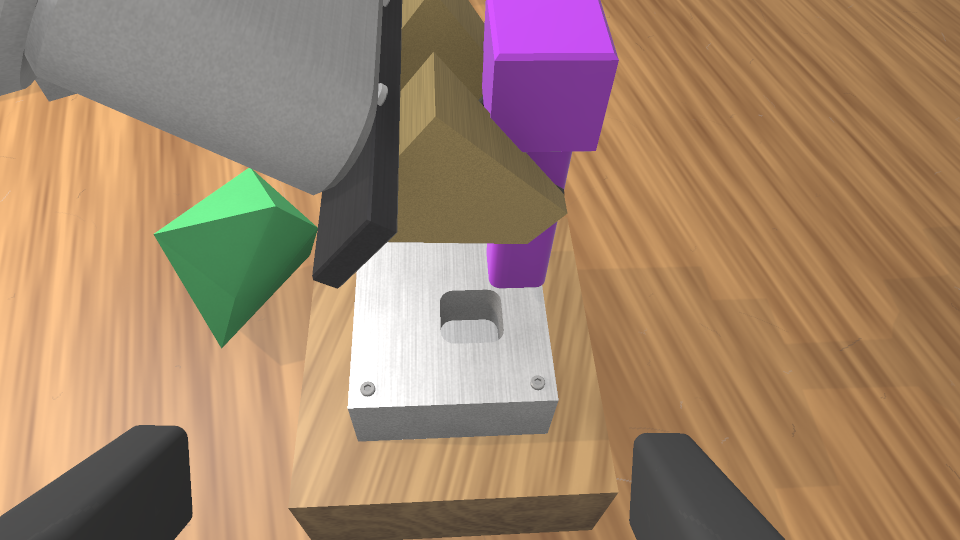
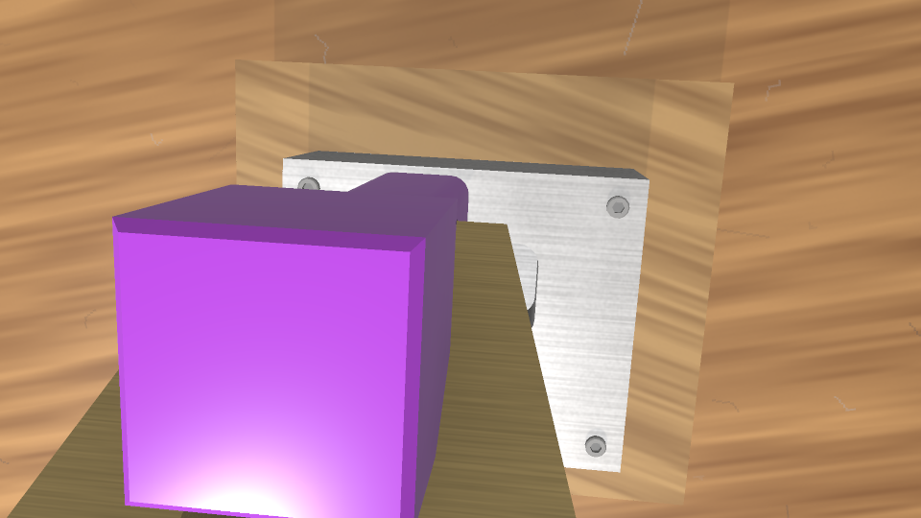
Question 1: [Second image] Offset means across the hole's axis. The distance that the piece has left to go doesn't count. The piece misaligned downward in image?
No
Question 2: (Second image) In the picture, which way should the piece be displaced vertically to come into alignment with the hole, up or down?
Down
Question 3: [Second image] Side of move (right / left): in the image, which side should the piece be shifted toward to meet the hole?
Right
